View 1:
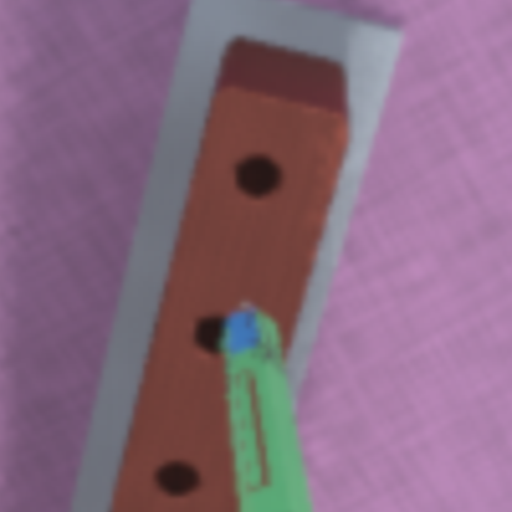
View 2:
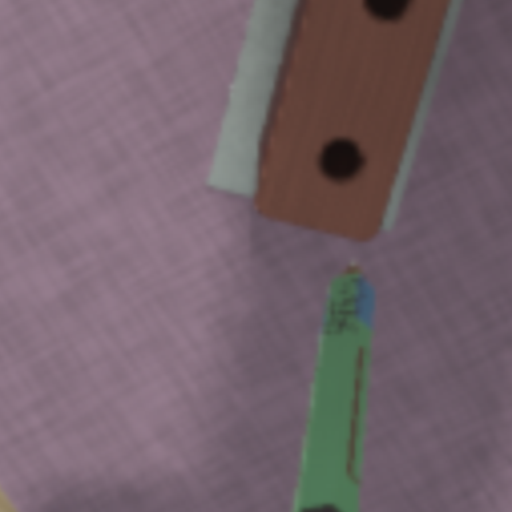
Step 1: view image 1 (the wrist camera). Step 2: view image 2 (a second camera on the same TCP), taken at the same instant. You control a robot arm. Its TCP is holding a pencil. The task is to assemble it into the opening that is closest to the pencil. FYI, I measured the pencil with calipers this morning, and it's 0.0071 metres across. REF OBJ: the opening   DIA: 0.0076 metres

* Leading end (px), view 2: (354, 262)
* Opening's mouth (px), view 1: (257, 178)
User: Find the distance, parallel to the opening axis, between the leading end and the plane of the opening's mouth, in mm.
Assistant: Can't tell exactly from this far: probably 40 to 67 mm. A closer look would help.
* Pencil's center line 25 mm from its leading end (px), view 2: (345, 340)
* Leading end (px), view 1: (244, 303)
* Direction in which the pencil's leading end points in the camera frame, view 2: [0.10, -0.39, 0.91]
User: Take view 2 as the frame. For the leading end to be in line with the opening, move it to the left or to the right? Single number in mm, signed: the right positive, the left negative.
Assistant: 0
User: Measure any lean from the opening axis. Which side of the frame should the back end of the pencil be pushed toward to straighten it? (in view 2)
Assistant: Right
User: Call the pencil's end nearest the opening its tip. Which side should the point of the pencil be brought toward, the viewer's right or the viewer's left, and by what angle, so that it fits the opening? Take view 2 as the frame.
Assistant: The viewer's left, 6°
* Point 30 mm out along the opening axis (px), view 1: (250, 244)
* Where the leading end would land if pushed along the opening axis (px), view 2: (340, 160)
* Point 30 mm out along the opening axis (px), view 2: (348, 213)
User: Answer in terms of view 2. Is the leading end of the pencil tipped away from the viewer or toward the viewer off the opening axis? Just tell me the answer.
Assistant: Toward
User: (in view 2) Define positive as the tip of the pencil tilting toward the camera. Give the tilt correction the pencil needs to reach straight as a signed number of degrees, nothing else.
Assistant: -3
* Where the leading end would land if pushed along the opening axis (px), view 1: (257, 178)
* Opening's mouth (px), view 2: (341, 160)
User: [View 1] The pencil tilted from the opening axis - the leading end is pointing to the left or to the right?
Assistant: Left
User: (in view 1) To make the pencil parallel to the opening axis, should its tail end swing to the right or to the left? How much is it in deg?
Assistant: 5 deg left
